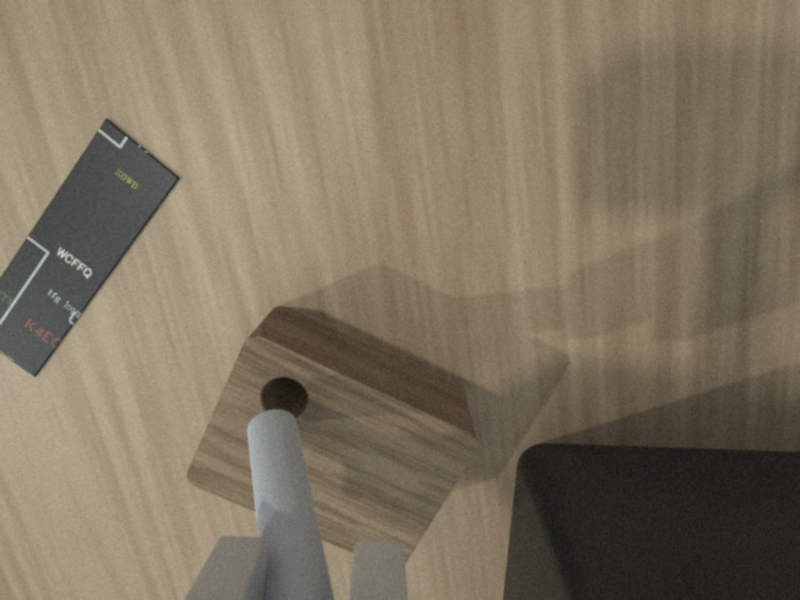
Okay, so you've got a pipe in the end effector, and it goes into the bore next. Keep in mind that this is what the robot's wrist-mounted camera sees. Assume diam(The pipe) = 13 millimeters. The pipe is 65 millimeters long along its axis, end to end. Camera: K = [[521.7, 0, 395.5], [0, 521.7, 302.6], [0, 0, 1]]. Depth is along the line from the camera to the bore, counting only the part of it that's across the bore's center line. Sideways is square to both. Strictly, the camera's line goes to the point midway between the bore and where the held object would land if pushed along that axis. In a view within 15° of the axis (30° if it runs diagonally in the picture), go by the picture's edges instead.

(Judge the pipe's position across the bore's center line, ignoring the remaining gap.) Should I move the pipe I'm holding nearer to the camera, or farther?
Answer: I should move it nearer.
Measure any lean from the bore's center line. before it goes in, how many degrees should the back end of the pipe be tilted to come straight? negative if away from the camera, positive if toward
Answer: +7°
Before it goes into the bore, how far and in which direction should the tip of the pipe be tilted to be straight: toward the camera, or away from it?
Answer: 7° away from the camera
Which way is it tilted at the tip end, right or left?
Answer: left
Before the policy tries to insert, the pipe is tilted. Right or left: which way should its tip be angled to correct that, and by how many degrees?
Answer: Right, 24 degrees
